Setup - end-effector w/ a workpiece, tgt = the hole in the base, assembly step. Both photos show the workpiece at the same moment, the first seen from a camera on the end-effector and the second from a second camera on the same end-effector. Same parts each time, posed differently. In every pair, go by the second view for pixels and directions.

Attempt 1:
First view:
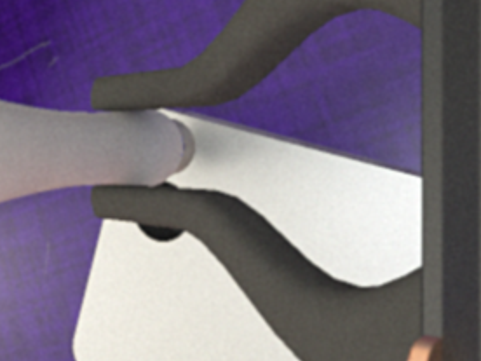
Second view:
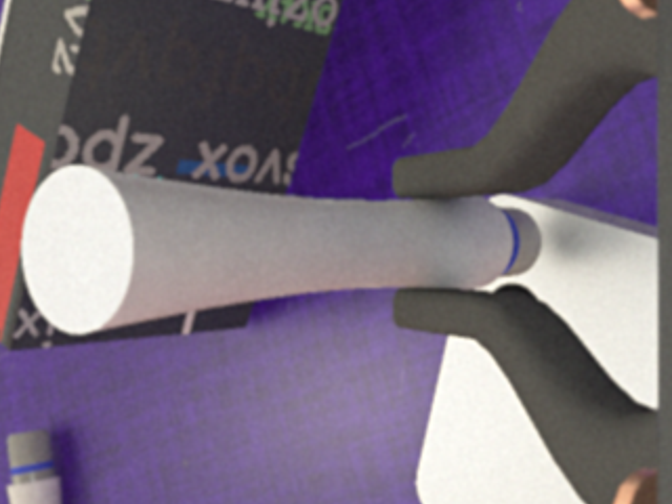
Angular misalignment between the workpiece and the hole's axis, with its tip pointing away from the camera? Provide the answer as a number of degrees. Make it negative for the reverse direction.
6

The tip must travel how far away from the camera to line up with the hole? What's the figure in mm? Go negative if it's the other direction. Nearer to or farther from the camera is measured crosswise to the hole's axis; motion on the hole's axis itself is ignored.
5
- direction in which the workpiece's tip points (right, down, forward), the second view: [0.49, -0.01, 0.87]

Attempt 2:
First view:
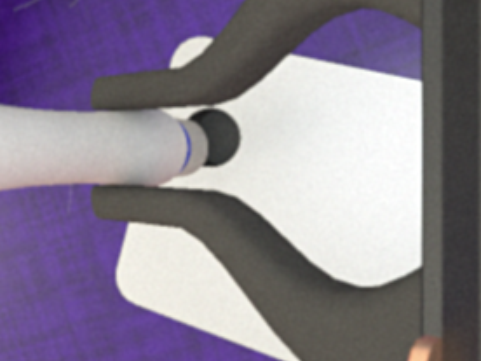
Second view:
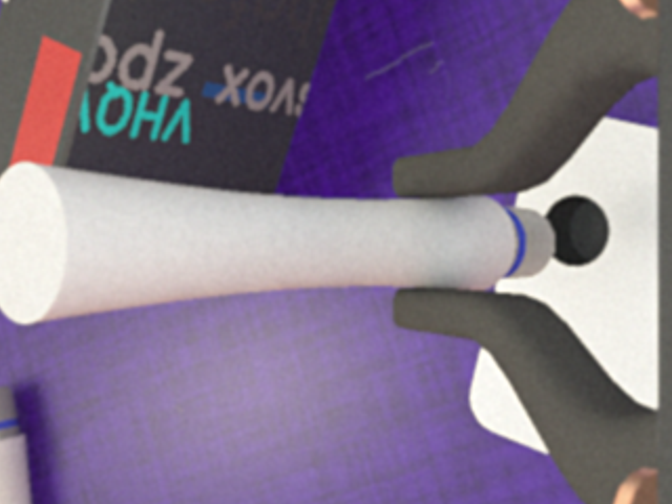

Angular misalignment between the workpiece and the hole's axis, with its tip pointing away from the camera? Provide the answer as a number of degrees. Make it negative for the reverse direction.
-9

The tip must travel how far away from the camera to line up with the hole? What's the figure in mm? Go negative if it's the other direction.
-1
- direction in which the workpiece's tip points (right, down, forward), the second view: [0.59, 0.00, 0.81]
